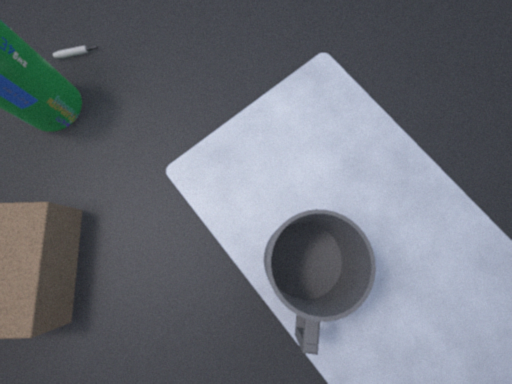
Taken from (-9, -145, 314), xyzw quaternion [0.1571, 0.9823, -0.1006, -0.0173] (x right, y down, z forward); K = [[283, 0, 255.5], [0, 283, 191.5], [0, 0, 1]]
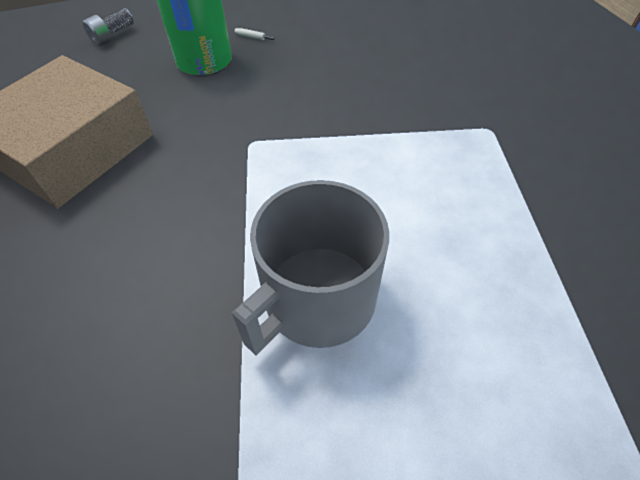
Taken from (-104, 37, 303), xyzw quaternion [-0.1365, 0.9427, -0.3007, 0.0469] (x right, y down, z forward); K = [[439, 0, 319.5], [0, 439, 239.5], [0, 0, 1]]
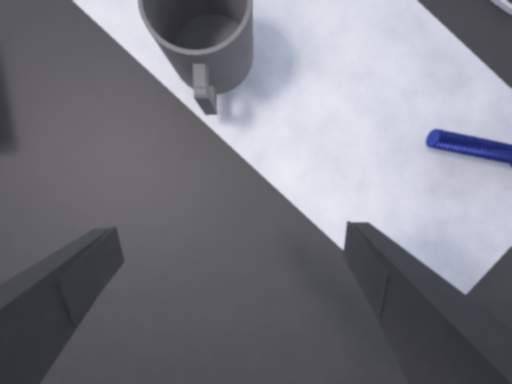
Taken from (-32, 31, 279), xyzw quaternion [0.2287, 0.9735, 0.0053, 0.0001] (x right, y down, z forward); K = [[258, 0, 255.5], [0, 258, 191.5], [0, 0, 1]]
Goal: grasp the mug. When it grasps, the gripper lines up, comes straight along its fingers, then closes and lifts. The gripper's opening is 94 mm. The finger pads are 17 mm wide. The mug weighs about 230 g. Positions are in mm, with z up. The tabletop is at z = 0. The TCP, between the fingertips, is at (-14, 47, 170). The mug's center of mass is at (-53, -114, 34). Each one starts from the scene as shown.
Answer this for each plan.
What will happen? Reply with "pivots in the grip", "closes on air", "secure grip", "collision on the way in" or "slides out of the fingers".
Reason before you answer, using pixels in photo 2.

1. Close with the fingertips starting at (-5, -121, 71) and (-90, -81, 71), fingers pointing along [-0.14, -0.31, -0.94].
Open fingertips: (247, 221) and (357, 305)
Their height above the table: 71 mm
Way in: clear.
The fingers overlap it by 15 mm from their tips.
Width at the pads: 82 mm
Once gripped, the pads press on it about 20° from head-on.
Weight: about 230 g
Center of mass: (314, 276)
The pads can hold that.
Answer: secure grip

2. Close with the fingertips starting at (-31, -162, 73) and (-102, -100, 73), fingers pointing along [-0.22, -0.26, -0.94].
Open fingertips: (303, 184) and (383, 282)
Their height above the table: 73 mm
Way in: clear.
The fingers overlap it by 14 mm from their tips.
Width at the pads: 85 mm
Once gripped, the pads press on it head-on.
Weight: about 230 g
Center of mass: (314, 276)
The pads can hold that.
Answer: secure grip

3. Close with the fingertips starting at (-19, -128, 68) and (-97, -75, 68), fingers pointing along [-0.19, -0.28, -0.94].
Open fingertips: (272, 221) and (366, 320)
Their height above the table: 68 mm
Way in: a finger hits the mug at (257, 215).
Answer: collision on the way in

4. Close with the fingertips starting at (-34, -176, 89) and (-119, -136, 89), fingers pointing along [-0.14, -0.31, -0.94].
Open fingertips: (313, 155) and (427, 226)
Their height above the table: 89 mm
Way in: clear.
Between the pads: nothing. They close 4 mm short of it.
Answer: closes on air

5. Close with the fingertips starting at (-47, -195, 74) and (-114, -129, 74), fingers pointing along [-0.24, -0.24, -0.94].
Open fingertips: (337, 156) and (412, 247)
Their height above the table: 74 mm
Way in: clear.
The fingers overlap it by 12 mm from their tips.
They meet a corner or a slope.
That's too steep for friction to hold.
Answer: slides out of the fingers

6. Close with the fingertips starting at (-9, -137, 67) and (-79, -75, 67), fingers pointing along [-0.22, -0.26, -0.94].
Open fingertips: (262, 209) and (337, 313)
Their height above the table: 67 mm
Way in: clear.
The fingers overlap it by 19 mm from their tips.
Width at the pads: 83 mm
Once gripped, the pads press on it about 10° from head-on.
Weight: about 230 g
Center of mass: (314, 276)
The pads can hold that.
Answer: secure grip

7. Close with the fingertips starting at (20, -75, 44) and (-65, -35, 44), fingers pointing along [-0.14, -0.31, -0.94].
Open fingertips: (192, 290) and (294, 383)
Their height above the table: 44 mm
Way in: clear.
The fingers overlap it by 21 mm from their tips.
Width at the pads: 11 mm
Once gripped, the pads press on it head-on.
Weight: about 230 g
Center of mass: (314, 276)
The pads can hold that.
Answer: secure grip

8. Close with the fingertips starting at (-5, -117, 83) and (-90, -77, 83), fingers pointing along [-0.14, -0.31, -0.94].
Open fingertips: (242, 216) and (356, 303)
Their height above the table: 83 mm
Way in: clear.
The fingers overlap it by 3 mm from their tips.
They meet a corner or a slope.
That's too steep for friction to hold.
Answer: slides out of the fingers
